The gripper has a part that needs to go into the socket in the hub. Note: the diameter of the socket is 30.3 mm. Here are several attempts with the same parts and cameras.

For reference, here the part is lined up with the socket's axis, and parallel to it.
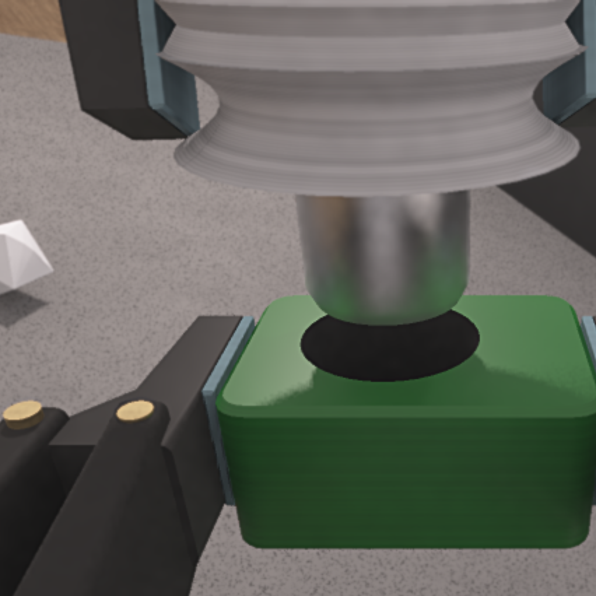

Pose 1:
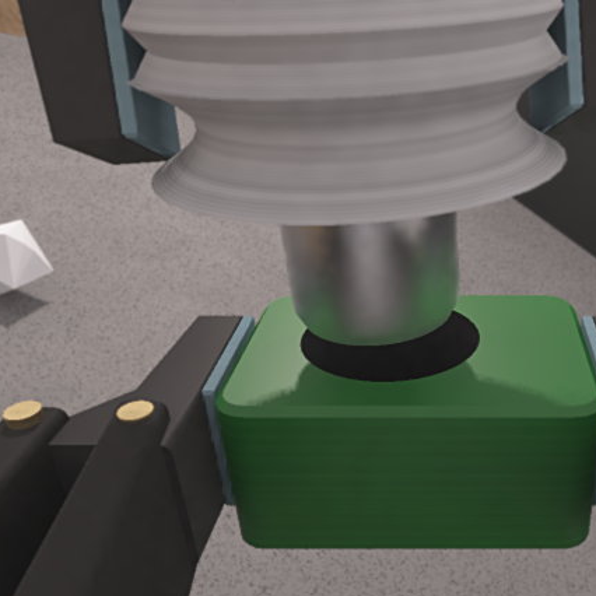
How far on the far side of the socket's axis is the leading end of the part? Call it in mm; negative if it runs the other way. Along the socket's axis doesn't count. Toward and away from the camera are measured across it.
-3
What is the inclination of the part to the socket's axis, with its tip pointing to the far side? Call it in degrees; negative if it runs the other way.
1
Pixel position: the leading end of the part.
x=378, y=310

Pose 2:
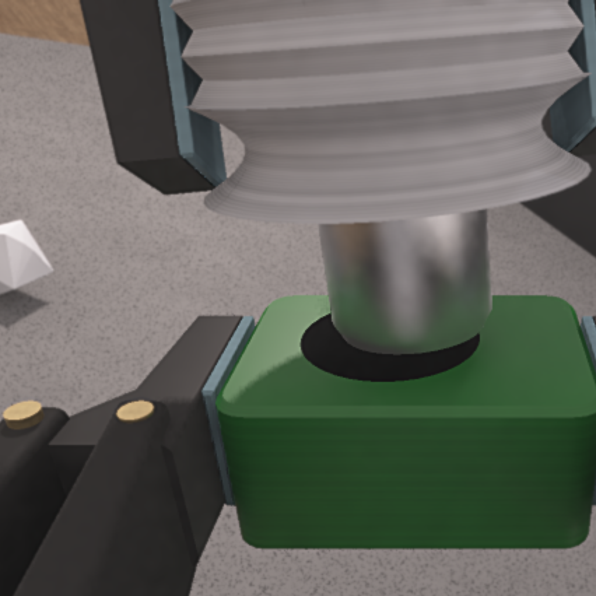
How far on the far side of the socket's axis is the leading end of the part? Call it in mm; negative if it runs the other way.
0
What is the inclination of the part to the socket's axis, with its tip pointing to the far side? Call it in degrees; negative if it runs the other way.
-5
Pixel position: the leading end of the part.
x=413, y=325

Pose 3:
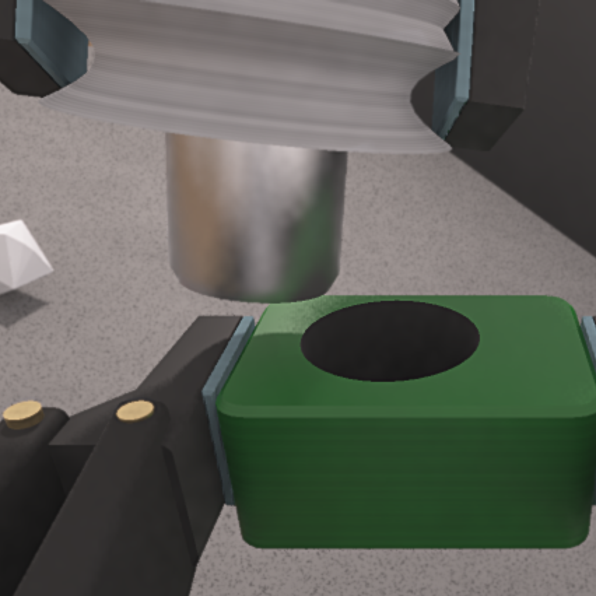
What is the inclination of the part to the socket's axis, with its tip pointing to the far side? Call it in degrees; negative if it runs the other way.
-6
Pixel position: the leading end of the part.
x=256, y=280

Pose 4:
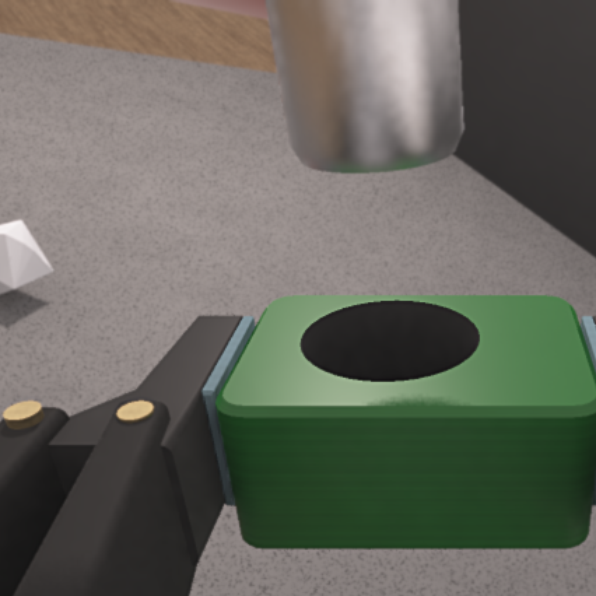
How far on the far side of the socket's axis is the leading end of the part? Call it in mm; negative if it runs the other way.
4
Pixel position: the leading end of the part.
x=378, y=153

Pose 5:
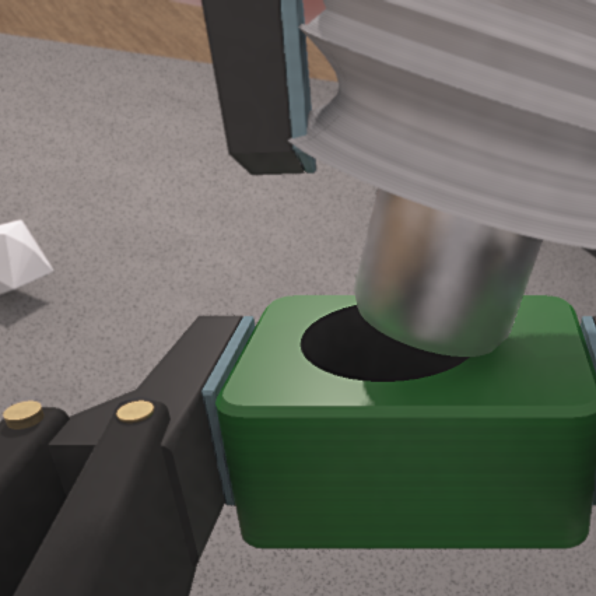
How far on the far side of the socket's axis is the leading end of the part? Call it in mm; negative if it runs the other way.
-2
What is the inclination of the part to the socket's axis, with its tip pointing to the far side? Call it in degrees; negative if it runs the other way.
-3
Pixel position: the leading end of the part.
x=428, y=322
